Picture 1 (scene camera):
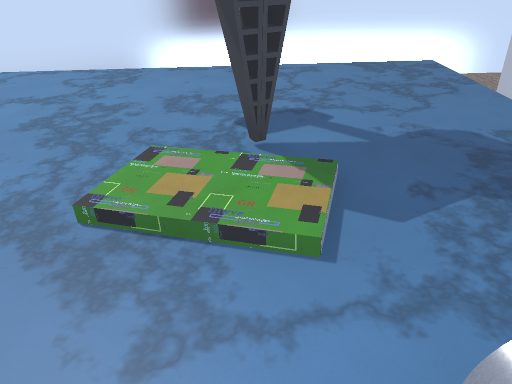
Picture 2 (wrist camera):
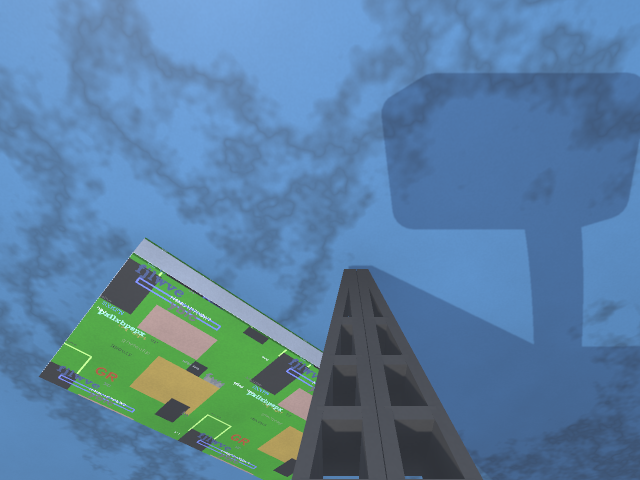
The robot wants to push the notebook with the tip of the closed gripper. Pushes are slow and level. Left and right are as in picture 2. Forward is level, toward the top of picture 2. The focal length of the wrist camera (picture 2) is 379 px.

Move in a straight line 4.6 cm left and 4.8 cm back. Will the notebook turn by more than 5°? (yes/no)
no

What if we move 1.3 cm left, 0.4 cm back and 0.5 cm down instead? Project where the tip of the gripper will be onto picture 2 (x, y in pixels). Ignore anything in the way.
[320, 281]

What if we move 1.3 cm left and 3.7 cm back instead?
[319, 352]

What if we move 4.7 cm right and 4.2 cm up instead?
[546, 378]

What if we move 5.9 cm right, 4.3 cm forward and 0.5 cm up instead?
[566, 171]

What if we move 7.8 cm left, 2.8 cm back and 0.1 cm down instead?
[159, 332]

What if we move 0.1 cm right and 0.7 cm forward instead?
[358, 263]
